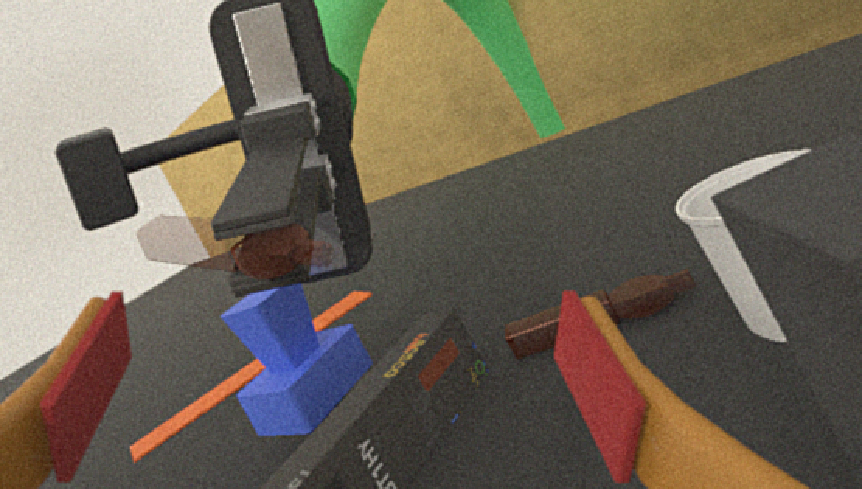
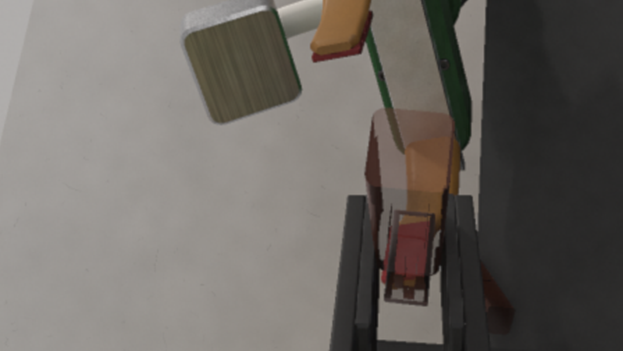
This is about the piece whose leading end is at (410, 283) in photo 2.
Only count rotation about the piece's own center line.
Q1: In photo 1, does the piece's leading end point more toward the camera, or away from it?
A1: Toward
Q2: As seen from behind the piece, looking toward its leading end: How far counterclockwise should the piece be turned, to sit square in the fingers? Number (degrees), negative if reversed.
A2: 5.8
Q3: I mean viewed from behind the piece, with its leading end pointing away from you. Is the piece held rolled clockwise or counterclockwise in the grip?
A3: Clockwise
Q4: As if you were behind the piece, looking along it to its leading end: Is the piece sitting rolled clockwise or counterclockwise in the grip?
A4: Clockwise
